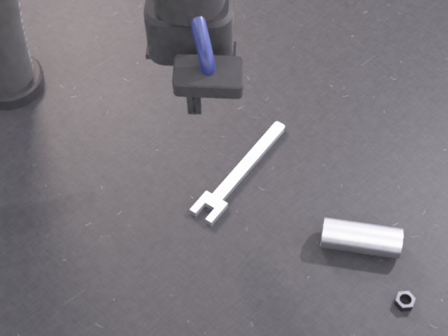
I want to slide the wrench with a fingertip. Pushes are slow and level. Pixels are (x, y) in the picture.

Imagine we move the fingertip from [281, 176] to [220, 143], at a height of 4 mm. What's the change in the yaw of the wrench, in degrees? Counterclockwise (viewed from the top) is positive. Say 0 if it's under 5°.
40
